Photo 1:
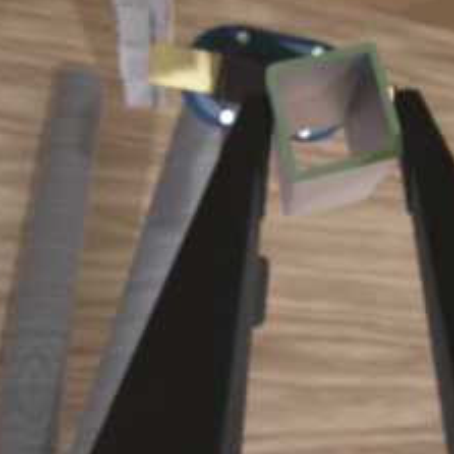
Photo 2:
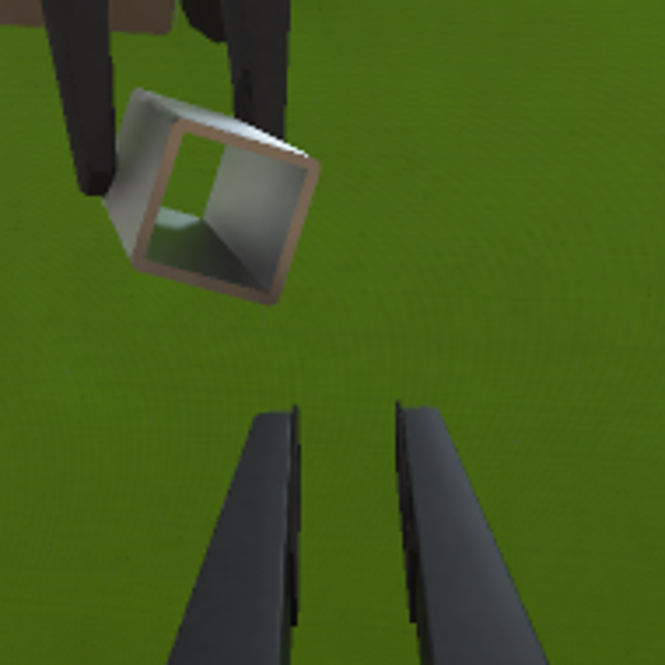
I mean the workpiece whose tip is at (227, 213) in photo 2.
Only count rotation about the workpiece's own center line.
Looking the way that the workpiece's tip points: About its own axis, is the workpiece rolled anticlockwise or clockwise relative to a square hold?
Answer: anticlockwise
